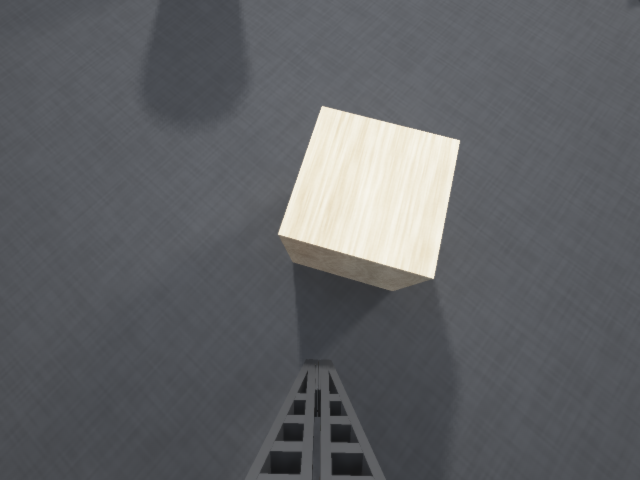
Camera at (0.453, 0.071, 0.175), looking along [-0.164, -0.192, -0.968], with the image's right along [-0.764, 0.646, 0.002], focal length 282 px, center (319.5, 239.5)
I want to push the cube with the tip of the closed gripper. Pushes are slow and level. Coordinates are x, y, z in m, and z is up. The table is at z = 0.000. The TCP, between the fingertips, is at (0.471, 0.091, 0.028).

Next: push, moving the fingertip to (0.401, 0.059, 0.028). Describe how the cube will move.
It slides, and turns counterclockwise by about 20° (seen from above).

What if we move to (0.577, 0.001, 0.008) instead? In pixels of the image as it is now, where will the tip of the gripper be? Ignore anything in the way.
(64, 363)

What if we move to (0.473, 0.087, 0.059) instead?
(307, 382)

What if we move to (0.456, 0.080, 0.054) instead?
(328, 337)

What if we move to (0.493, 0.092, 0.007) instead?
(286, 393)
